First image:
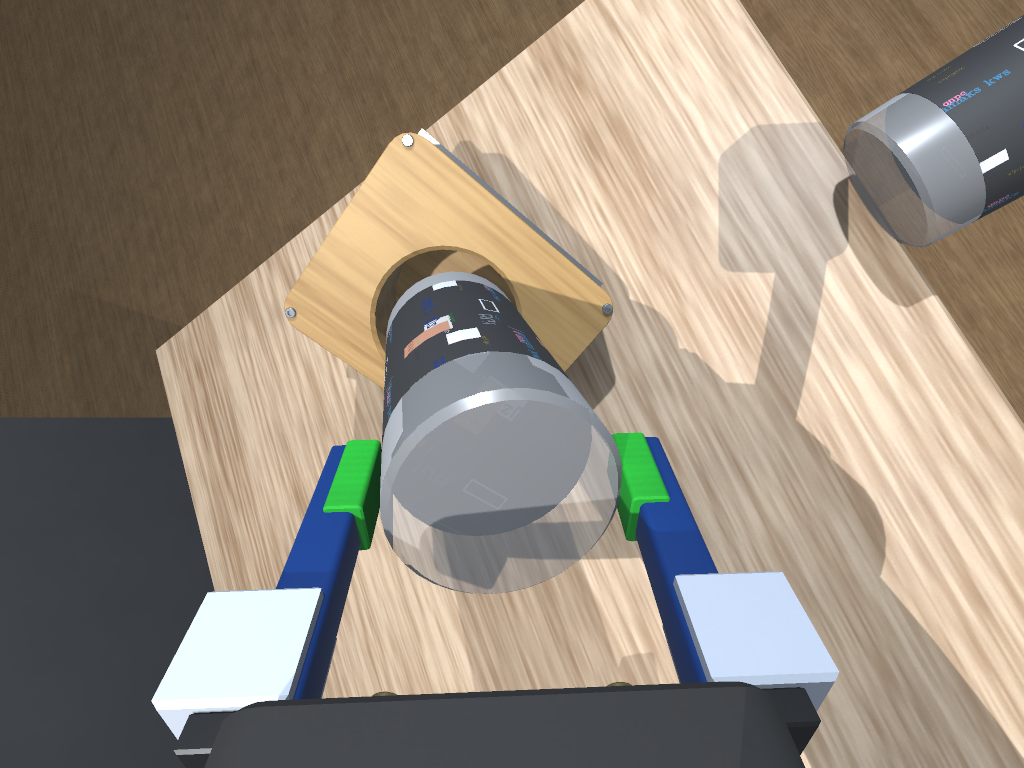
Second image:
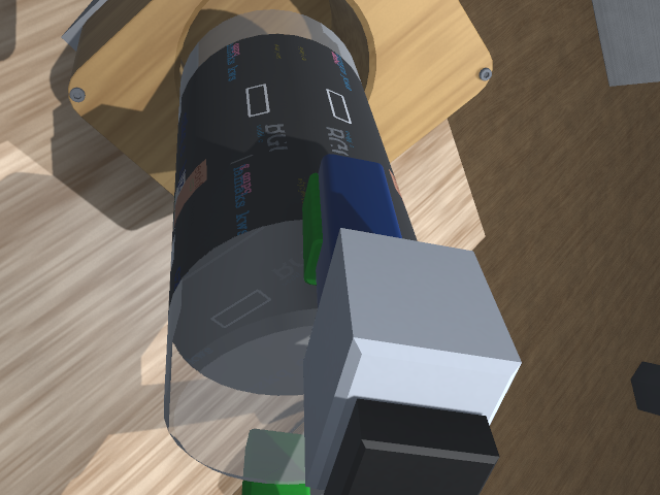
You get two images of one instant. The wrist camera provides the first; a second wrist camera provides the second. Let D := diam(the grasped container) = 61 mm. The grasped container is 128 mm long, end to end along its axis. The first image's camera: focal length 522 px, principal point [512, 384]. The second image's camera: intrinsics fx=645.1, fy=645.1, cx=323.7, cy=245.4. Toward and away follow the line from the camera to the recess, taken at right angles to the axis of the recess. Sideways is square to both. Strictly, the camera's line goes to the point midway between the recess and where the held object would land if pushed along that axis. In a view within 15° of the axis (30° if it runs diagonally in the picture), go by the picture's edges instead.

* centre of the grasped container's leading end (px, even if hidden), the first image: [454, 336]
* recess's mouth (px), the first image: [447, 323]
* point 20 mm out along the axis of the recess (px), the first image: [443, 335]
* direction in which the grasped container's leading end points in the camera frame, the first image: [-0.20, -0.40, 0.89]
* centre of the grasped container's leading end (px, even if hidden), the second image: [270, 93]
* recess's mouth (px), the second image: [278, 75]
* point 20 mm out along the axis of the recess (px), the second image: [289, 96]
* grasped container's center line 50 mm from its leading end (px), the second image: [283, 181]
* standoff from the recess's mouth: 9.1 mm
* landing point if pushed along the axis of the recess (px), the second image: [266, 84]
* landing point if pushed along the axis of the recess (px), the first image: [455, 331]
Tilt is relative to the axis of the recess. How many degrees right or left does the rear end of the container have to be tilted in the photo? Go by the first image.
10.1° left.
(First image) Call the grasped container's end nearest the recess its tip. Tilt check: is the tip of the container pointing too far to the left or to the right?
left
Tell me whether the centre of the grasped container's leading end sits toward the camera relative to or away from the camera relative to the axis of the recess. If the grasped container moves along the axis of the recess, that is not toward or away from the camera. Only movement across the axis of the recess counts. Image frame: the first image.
away
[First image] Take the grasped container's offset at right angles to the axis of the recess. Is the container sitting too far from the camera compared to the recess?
Yes
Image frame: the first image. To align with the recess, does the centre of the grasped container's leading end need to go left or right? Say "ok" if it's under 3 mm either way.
left
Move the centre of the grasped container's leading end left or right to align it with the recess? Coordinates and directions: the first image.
left
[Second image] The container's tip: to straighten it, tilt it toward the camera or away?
Away, by 5.7°.
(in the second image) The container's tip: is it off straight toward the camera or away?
Toward, by 5.7°.
